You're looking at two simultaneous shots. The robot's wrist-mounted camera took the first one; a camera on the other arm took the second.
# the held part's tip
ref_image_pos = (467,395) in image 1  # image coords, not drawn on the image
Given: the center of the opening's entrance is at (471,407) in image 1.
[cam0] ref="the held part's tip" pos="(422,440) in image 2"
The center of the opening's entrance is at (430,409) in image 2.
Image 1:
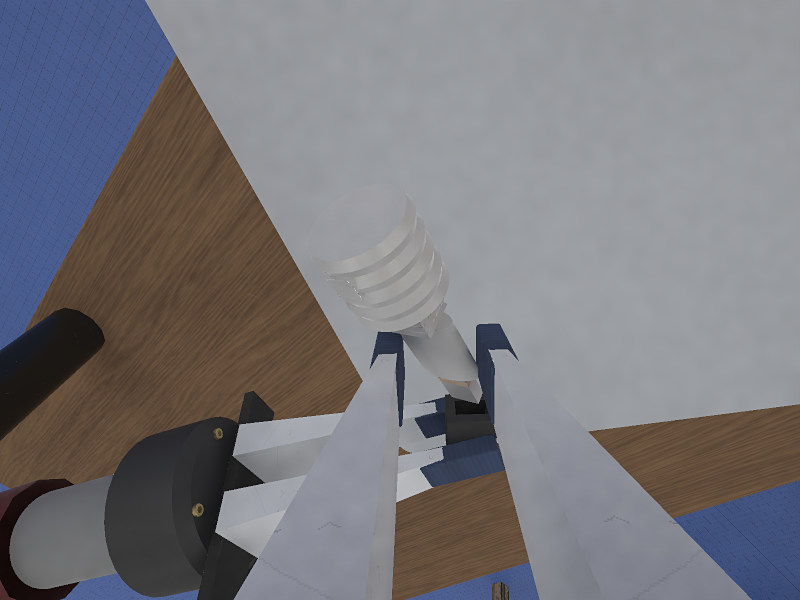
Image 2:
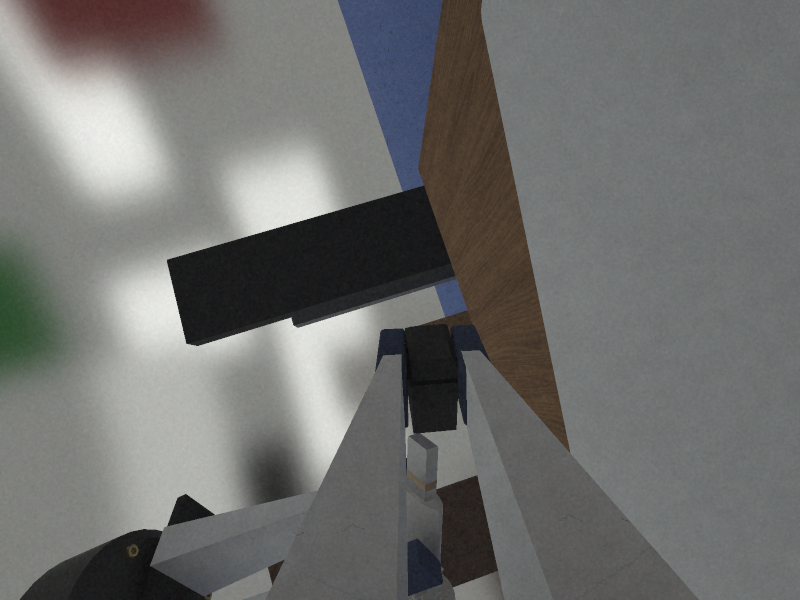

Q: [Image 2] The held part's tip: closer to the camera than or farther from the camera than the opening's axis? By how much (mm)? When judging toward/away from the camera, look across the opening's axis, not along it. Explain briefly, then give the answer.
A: Image 2: tip at (422,440), opening at (430,409)
Image 1: tip at (467,395), opening at (471,407)
Let g be the gap along the axis, d the offset away from image 2's camera, and s the offset to the right in image 2
s ≈ -2.6 mm
In image 2 it looks 10.2 mm out along the axis: 0.69 g - 0.72 d - 0.01 s = 10.2
In image 1 it looks -1.6 mm across the axis (right is positive): 0.96 d - 0.29 s = -1.6
Solving: g = 12.2 mm, d = -2.5 mm
Answer: 2.5 mm closer
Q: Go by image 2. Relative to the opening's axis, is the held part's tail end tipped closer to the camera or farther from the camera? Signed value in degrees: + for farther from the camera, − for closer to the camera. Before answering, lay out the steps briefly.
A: Tip at (422,440)
50 mm back along its center line: (417,568)
If it were straight, that would be at (424,527)
The difference has a component of 46.6 px closer to the camera
At about 2.68 px/mm, that's 46.6 / 2.68 = 17.4 mm
Its tail end leans asin(17.4 / 50) = 20° that way, so its tip points farther from the camera
Answer: -20
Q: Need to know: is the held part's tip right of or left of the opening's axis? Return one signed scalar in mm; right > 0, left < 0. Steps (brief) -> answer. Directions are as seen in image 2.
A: Tip at (422,440), opening at (430,409)
Gap along the axis ≈ 12.2 mm
Pushed straight in, it lands at (422,415)
Its miss has a component of 8.2 px left
Scale that way ≈ 3.14 px/mm
Offset = 8.2 / 3.14 = 2.6 mm
Answer: -2.6
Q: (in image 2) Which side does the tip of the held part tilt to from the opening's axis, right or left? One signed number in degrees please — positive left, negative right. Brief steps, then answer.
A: Tip at (422,440)
50 mm back along its center line: (417,568)
If it were straight, that would be at (424,527)
The difference has a component of 6.0 px left
At about 2.68 px/mm, that's 6.0 / 2.68 = 2.2 mm
Its tail end leans asin(2.2 / 50) = 3° that way, so its tip points right
Answer: -3
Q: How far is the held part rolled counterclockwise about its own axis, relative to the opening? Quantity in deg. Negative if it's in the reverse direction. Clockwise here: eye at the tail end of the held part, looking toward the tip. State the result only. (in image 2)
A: -28
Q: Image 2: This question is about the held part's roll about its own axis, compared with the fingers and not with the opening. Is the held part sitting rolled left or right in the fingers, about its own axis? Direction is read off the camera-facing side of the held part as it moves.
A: right
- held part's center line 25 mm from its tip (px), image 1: (444,358)
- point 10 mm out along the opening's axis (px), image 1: (472,391)
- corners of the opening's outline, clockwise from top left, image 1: (454,400), (486,399), (488,413), (455,414)
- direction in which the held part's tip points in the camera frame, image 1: [0.40, 0.61, 0.68]
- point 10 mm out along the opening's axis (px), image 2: (430,430)
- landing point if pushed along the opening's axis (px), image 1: (466,413)
